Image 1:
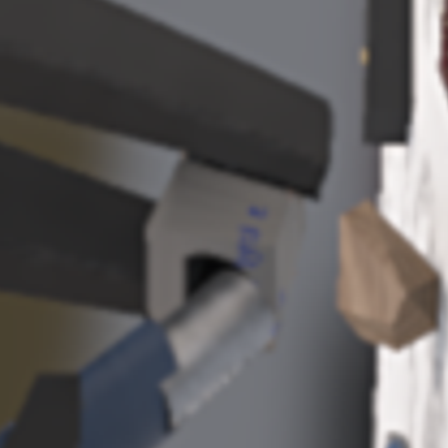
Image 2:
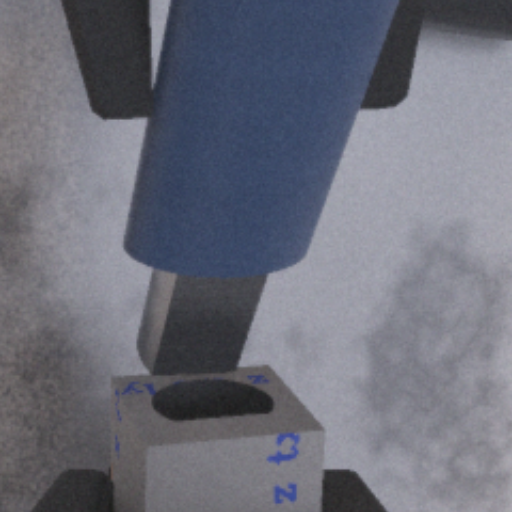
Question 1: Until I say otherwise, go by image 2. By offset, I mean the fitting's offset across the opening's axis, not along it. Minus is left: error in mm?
-2.6 mm
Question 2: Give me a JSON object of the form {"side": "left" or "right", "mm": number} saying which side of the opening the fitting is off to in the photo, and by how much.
{"side": "left", "mm": 2.6}
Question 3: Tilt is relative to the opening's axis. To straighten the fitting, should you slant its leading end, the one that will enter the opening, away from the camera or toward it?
toward
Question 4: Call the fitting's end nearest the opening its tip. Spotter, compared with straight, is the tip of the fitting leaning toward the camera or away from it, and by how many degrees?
Away from the camera, 28°
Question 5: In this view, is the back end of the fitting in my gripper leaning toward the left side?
No
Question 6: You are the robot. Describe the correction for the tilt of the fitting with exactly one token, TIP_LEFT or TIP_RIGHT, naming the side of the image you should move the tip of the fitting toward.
TIP_RIGHT
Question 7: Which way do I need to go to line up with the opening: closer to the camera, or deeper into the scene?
Closer to the camera.
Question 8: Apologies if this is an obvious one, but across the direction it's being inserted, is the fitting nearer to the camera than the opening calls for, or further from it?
further
